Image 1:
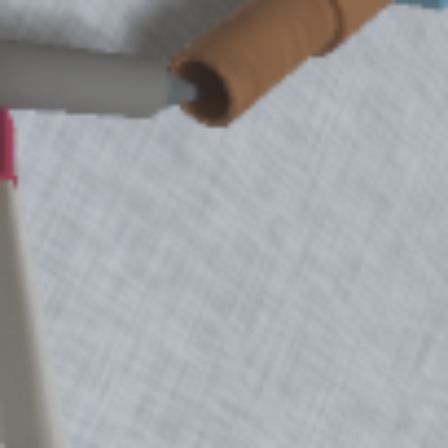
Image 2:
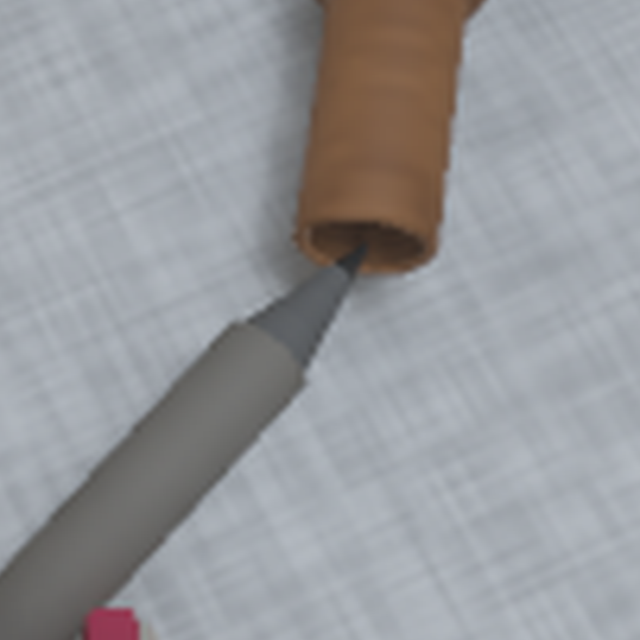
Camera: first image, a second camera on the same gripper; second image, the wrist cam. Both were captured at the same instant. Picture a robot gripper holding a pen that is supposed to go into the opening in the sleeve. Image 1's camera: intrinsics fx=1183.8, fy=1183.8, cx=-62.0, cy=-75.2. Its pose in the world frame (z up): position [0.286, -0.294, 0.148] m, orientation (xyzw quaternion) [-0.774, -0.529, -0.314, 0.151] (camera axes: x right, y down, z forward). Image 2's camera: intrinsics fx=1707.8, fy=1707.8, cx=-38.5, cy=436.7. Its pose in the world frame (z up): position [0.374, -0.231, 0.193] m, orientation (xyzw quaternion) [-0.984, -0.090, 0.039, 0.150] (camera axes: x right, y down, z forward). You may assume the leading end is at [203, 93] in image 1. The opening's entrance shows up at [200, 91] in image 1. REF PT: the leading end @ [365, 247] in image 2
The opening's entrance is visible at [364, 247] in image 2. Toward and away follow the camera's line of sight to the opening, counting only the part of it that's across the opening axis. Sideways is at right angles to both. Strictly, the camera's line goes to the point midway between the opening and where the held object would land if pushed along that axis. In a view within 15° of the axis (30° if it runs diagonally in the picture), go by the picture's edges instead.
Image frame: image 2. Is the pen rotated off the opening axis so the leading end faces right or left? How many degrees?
Right, 32 deg

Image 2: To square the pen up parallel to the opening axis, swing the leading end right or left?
Left

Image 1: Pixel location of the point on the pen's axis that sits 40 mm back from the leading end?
[50, 78]

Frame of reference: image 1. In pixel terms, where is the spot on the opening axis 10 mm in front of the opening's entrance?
[166, 117]

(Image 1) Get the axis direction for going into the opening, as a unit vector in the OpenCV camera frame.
[0.72, -0.39, 0.57]

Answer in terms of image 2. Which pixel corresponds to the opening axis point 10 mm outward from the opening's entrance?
[353, 331]

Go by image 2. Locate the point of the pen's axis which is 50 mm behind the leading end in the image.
[60, 580]

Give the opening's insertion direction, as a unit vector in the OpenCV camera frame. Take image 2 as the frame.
[0.19, -0.94, 0.29]

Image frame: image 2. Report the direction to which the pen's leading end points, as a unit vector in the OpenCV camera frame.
[0.68, -0.71, 0.17]

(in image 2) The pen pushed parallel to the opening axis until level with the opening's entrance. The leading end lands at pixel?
[366, 244]

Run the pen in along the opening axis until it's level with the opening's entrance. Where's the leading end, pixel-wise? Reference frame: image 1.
[204, 92]
